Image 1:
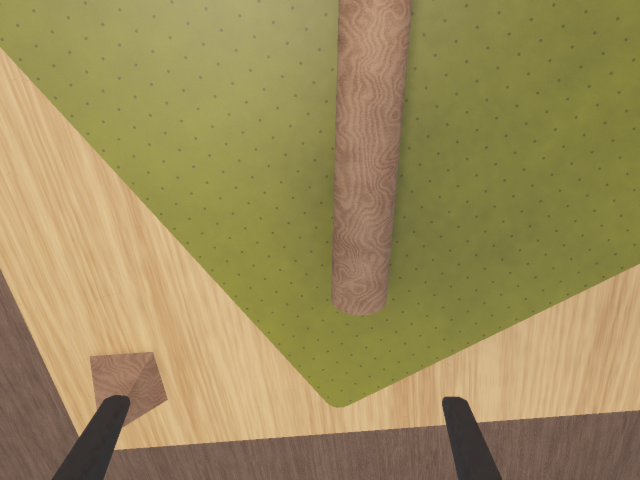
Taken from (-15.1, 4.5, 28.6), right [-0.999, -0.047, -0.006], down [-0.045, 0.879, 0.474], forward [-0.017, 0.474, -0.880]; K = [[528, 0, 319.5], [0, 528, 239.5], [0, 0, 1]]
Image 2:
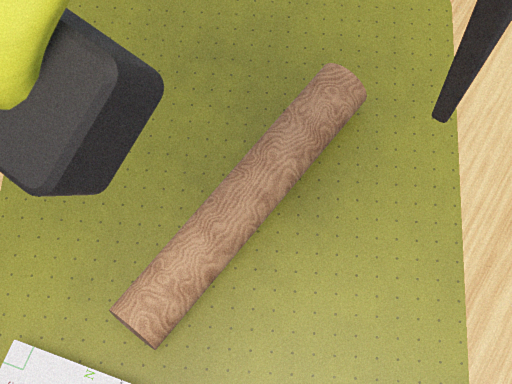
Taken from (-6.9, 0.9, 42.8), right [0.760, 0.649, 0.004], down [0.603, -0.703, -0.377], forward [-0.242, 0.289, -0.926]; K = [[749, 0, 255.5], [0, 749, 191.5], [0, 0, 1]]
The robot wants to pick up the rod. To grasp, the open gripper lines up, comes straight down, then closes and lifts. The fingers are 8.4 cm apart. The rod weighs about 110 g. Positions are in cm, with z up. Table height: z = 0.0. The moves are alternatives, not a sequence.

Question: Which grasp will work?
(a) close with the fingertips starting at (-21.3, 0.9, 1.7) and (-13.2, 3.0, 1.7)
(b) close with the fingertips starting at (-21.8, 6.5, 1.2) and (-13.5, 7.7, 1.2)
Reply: (b)
